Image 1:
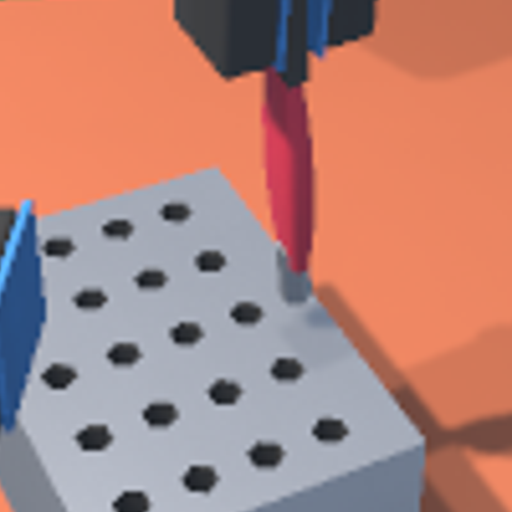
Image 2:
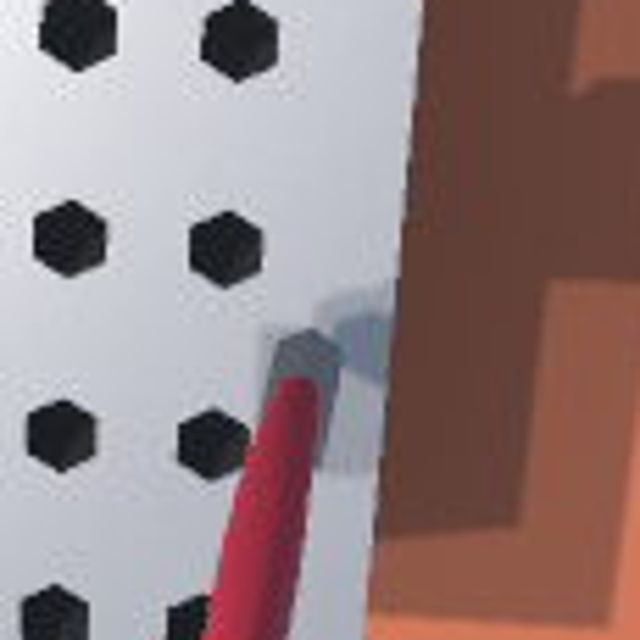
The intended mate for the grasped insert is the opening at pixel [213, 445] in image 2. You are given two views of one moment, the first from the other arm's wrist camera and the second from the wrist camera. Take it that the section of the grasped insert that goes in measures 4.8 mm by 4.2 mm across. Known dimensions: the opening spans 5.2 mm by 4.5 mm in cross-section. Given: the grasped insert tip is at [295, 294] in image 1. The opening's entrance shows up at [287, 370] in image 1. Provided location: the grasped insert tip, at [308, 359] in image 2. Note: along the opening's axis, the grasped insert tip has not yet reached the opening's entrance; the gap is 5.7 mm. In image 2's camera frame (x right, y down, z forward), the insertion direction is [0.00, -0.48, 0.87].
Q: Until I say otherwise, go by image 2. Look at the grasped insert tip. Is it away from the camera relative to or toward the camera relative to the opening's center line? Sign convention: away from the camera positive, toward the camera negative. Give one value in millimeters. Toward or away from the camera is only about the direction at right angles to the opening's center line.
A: -8
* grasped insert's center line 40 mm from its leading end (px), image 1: [285, 99]
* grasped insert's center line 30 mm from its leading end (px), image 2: [252, 604]
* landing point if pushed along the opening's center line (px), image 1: [295, 322]

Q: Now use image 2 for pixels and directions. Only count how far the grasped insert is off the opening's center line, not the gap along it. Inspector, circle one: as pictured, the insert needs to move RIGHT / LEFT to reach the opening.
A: Left

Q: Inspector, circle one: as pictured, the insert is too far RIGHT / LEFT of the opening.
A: Right

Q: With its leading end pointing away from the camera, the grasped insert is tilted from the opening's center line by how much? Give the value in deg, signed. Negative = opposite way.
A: -6

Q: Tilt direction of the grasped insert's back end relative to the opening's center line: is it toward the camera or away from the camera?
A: away
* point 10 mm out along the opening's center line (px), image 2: [211, 505]
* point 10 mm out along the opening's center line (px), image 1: [288, 320]
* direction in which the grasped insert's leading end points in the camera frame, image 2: [0.11, -0.57, 0.81]
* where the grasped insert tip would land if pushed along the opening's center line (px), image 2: [307, 328]
